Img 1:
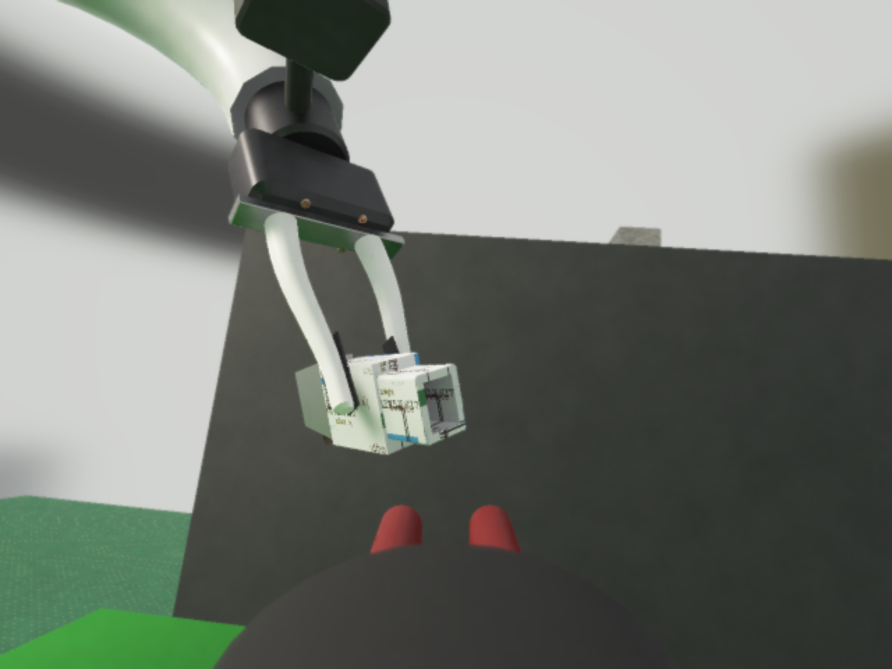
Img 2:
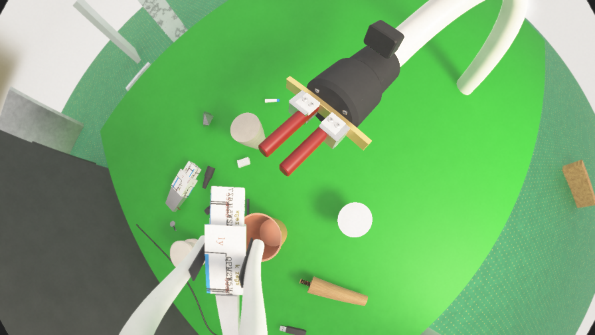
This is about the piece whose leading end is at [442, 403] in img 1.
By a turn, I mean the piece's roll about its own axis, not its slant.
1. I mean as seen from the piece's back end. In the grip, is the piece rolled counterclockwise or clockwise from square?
clockwise
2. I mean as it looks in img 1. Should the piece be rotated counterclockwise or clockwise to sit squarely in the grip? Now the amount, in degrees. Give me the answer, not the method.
13° clockwise
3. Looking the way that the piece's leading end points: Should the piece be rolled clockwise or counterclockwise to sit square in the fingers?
counterclockwise
